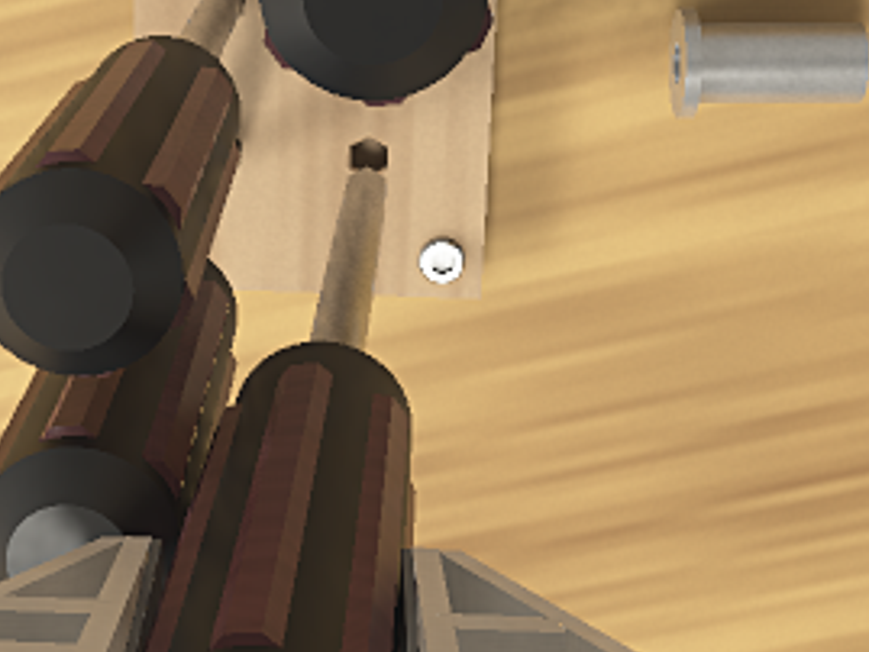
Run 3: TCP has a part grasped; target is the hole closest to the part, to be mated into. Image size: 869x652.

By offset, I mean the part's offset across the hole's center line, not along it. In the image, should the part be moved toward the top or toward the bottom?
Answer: Bottom
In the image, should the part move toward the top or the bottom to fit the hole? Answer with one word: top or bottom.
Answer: bottom
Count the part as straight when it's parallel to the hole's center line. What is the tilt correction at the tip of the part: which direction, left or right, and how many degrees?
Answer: Left, 2°
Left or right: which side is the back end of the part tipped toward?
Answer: Left
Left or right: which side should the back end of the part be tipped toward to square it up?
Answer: Right
